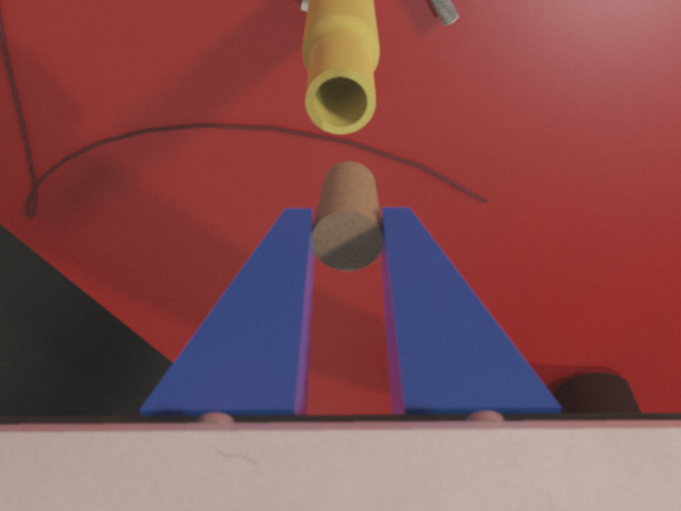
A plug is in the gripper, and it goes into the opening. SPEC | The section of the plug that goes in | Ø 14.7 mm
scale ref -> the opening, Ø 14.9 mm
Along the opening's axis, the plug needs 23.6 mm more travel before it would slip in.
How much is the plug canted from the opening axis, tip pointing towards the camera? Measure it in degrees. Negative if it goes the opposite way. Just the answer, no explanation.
-7
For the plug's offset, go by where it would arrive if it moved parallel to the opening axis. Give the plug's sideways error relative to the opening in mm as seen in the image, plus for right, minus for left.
+2.1 mm
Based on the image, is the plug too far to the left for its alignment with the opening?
No
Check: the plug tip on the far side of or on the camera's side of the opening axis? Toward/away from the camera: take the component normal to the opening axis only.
far side
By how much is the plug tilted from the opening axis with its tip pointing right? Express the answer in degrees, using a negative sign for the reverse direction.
+1
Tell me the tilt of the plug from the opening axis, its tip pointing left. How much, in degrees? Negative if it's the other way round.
-1
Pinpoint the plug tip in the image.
(349, 185)
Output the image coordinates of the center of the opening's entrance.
(340, 102)
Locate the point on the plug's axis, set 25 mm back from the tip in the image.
(347, 238)
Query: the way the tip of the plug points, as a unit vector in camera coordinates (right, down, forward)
[0.03, -0.57, 0.82]
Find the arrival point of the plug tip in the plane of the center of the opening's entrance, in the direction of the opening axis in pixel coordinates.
(348, 138)
